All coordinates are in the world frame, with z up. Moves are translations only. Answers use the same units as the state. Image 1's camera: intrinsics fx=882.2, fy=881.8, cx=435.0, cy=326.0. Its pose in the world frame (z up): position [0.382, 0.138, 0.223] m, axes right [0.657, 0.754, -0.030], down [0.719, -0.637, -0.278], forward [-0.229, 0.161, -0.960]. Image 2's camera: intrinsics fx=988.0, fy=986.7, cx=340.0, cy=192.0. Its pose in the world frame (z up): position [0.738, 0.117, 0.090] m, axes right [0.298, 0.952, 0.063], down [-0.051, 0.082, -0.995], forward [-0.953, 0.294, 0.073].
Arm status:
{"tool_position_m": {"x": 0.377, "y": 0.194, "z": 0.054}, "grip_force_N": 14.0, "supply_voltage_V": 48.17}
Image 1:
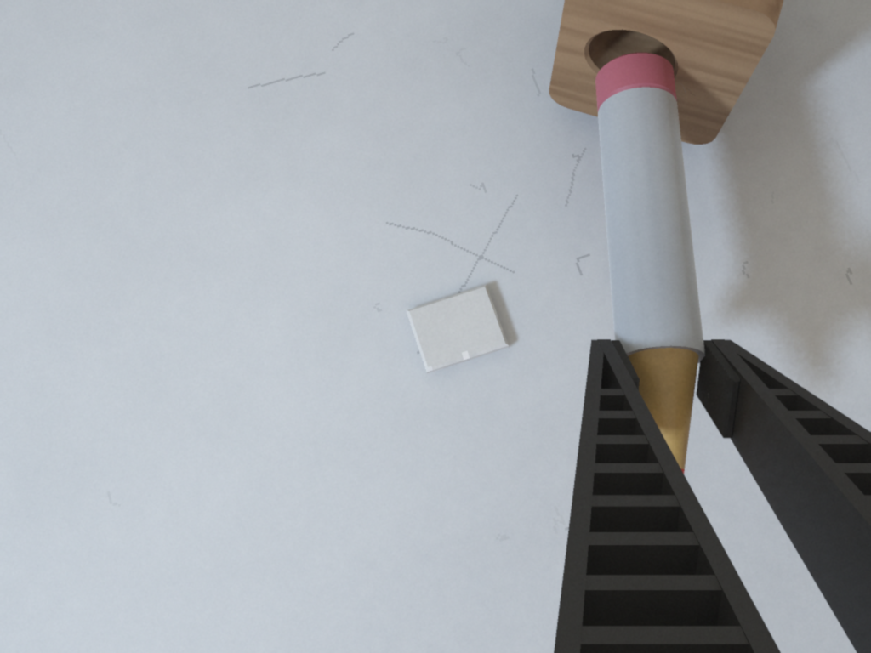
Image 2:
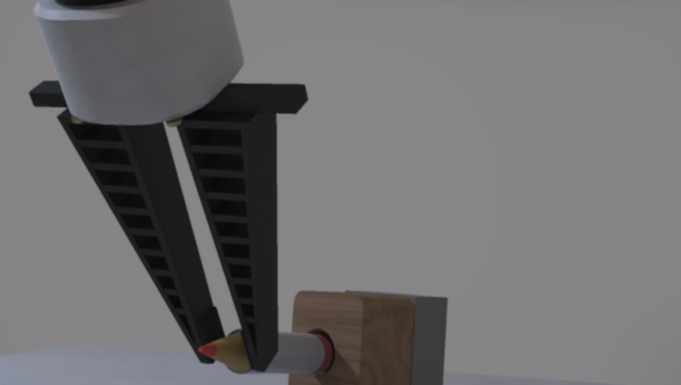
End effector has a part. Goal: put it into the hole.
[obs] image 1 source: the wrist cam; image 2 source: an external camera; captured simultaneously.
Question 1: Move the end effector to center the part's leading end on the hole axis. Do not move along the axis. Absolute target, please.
{"x": 0.376, "y": 0.193, "z": 0.054}
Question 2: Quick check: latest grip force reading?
14.0 N
